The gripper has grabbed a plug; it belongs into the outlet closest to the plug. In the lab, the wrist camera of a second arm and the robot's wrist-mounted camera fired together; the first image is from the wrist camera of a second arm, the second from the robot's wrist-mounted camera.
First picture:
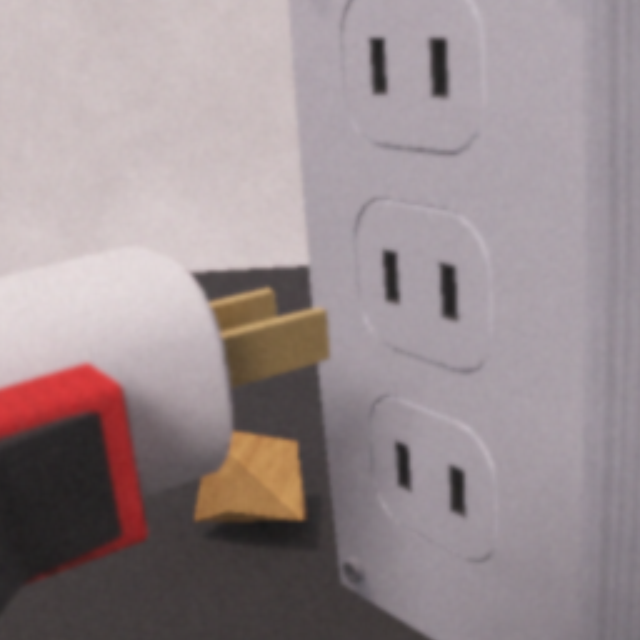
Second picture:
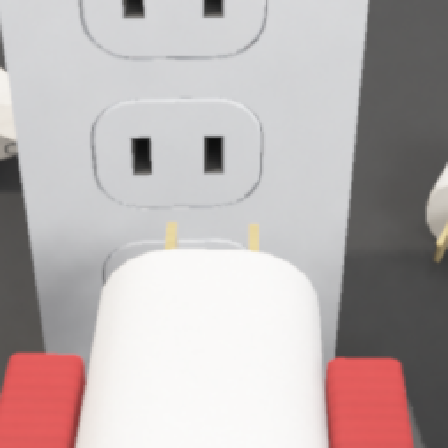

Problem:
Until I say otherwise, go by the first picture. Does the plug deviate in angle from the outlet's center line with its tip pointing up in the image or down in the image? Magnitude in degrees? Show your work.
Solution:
Tip at (300, 321)
20 mm back along its center line: (156, 361)
If it were straight, that would be at (161, 366)
The difference has a component of 6.9 px up in the image
At about 8.49 px/mm, that's 6.9 / 8.49 = 0.8 mm
Its rear end leans asin(0.8 / 20) = 2° that way, so its tip points down in the image
Answer: Down, 2 deg

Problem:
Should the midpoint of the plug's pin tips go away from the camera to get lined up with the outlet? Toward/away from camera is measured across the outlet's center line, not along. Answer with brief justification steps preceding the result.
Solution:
The first picture: tip at (300, 321), outlet at (419, 284)
The second picture: tip at (213, 237), outlet at (177, 155)
Let g be the gap along the axis, d the offset away from the first picture's camera, and s the offset downward in the first picture
s ≈ 0.2 mm
In the first picture it looks 15.7 mm out along the axis: 0.78 g + 0.62 d = 15.7
In the second picture it looks 5.5 mm across the axis (right is positive): -0.93 d + 0.37 s = 5.5
Solving: g = 24.8 mm, d = -5.8 mm
Answer: Yes

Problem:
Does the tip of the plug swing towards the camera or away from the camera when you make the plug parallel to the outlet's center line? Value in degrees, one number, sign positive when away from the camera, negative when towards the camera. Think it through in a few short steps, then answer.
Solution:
Tip at (300, 321)
20 mm back along its center line: (156, 361)
If it were straight, that would be at (161, 366)
The difference has a component of 3.3 px away from the camera
At about 3.38 px/mm, that's 3.3 / 3.38 = 1.0 mm
Its rear end leans asin(1.0 / 20) = 3° that way, so its tip points towards the camera
Answer: 3
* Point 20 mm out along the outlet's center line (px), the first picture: (306, 318)
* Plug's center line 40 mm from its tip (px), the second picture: (204, 433)
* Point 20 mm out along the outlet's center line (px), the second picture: (178, 228)
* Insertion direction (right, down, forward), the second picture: [-0.05, -0.61, 0.79]
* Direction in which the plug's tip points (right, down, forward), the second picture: [0.01, -0.59, 0.80]
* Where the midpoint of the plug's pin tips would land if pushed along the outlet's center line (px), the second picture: (208, 146)
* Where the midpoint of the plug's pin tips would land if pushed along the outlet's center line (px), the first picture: (444, 278)
